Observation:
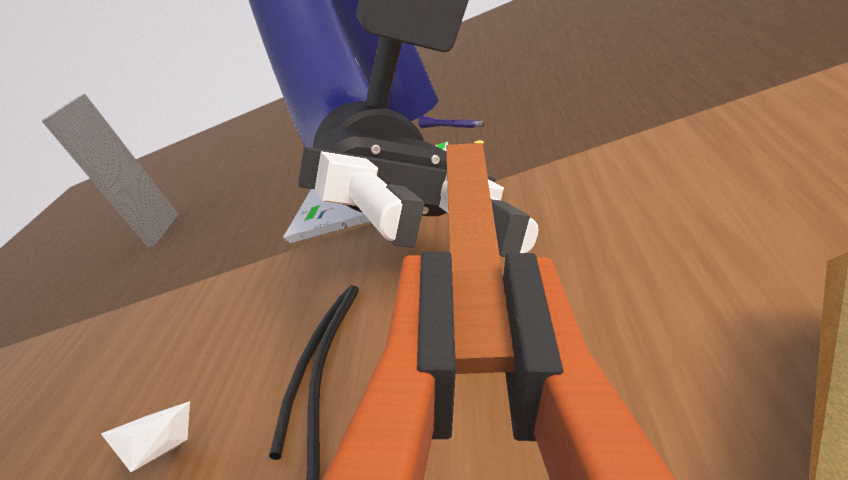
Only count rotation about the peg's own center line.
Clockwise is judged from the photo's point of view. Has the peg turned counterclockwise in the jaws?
Yes
